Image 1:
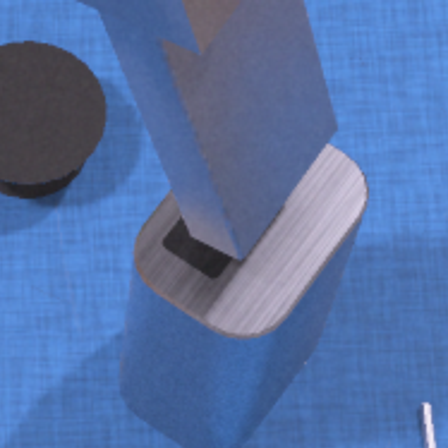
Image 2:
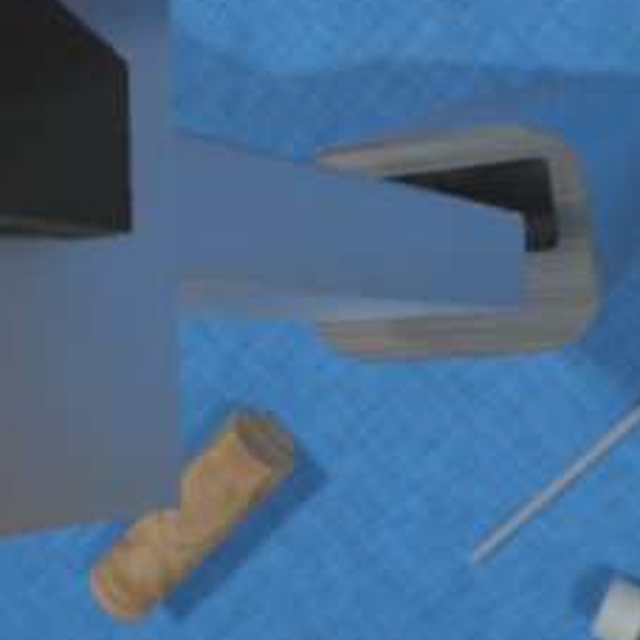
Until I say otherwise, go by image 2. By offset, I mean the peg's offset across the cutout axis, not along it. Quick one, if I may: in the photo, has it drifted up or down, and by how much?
Down, 6 mm
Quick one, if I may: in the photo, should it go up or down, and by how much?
Up, 6 mm
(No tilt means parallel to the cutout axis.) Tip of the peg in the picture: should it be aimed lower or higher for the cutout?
higher
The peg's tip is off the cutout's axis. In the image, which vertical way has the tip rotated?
Down
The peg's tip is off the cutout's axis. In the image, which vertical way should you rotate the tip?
Up
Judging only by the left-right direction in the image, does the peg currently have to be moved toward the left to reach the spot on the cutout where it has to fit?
Yes
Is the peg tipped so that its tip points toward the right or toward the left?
Its tip points toward the right.
